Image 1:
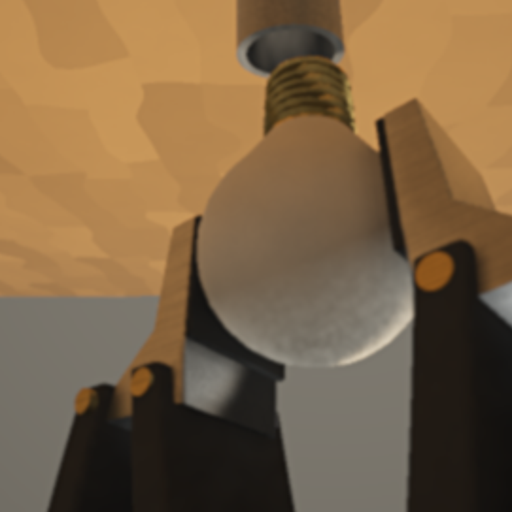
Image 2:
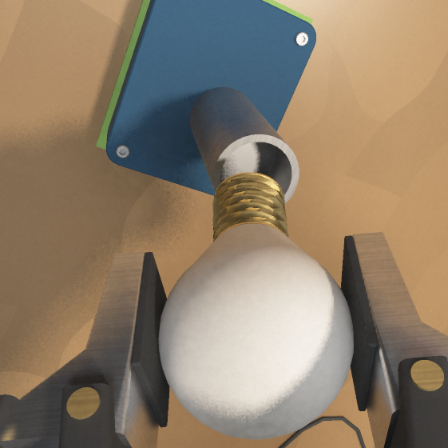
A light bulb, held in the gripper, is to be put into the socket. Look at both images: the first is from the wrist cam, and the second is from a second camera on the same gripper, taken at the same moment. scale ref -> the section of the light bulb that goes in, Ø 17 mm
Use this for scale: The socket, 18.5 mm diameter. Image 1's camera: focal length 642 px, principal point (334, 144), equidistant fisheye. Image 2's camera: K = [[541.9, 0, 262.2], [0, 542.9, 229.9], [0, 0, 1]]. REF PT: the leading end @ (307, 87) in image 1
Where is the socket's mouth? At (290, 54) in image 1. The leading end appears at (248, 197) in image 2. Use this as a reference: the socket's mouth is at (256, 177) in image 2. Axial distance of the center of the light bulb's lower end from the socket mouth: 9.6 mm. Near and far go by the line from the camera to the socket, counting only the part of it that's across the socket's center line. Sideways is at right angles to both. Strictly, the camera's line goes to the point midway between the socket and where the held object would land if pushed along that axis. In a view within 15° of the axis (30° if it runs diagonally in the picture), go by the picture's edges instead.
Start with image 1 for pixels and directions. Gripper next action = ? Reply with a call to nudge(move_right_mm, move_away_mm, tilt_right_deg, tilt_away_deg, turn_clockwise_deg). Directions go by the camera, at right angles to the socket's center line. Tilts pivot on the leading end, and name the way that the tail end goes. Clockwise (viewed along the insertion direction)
nudge(-3.0, 2.9, 1, 21, 0)
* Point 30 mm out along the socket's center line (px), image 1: (298, 192)
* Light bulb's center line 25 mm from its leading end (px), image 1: (312, 185)
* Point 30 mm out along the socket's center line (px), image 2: (288, 229)
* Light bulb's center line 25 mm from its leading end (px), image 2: (253, 280)
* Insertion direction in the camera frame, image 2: [-0.22, -0.44, 0.87]
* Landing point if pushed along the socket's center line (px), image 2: (240, 182)
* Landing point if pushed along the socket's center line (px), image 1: (305, 45)

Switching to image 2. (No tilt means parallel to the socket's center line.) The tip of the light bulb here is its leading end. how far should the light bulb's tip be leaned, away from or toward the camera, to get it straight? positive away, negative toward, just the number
+13°

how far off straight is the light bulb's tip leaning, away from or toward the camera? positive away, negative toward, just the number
-13°
